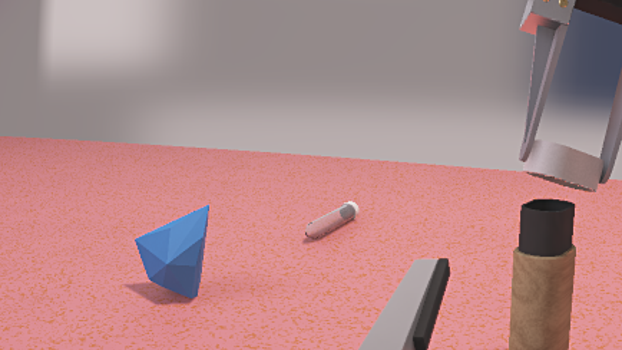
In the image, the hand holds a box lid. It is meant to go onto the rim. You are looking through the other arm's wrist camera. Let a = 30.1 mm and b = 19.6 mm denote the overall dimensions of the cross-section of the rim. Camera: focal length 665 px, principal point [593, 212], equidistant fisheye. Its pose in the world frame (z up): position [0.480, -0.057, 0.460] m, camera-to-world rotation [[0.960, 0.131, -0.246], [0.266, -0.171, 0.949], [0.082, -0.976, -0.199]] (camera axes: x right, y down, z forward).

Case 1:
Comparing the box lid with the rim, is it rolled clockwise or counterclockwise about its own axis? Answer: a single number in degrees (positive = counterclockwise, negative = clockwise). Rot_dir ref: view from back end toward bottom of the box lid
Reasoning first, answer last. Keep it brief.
Across its bottom, its midline runs from [526, 171] to [590, 192]
Matched to the rim, that would run from [548, 175] to [569, 188]
So it's rolled about 41° clockwise
Final answer: -41

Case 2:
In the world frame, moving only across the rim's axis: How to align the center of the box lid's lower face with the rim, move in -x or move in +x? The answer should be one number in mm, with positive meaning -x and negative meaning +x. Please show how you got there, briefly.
Move right ≈ -4.0 mm, along [0.95, 0.31, 0.00]
Move away from the camera ≈ -5.0 mm, along [-0.31, 0.95, 0.00]
x: -4.0 × 0.95 + -5.0 × -0.31 = -2.2 mm
Final answer: +2.2

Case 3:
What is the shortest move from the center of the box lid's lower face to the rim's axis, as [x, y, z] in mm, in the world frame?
[-2.3, -6.0, 0.0]

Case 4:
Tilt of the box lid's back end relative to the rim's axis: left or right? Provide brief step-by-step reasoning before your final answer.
Bottom at [559, 182]
10 mm back along its center line: [565, 160]
If it were straight, that would be at [561, 159]
The difference has a component of 4.3 px right
At about 2.29 px/mm, that's 4.3 / 2.29 = 1.9 mm
Its back end leans asin(1.9 / 10) = 11° that way, so its bottom points left
Final answer: right

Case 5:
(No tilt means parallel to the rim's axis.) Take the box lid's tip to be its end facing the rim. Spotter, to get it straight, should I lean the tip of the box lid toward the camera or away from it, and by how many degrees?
Away from the camera, 14°

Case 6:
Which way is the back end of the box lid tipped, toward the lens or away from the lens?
Away from the lens

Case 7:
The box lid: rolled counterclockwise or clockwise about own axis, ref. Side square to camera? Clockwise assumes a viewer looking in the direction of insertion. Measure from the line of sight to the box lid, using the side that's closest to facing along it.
counterclockwise

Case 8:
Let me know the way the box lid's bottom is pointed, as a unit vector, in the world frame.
[-0.10, -0.29, -0.95]

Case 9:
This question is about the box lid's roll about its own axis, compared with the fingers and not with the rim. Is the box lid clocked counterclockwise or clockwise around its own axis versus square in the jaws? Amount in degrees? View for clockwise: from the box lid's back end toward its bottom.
20° counterclockwise

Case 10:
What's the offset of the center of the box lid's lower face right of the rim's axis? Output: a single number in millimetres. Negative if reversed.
+4.0

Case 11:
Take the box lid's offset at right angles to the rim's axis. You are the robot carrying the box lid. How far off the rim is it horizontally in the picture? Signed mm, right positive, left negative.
+4.0 mm

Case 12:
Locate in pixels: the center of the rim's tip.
[548, 205]

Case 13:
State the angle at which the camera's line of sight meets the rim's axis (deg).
79

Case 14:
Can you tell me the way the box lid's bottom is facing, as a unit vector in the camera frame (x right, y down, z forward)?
[-0.25, 0.97, -0.06]

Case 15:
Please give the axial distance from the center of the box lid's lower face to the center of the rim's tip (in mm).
9.5

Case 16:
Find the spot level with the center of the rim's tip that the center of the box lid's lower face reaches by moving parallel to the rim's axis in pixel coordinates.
[558, 203]

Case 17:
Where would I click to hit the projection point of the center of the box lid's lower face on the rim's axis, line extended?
[550, 183]
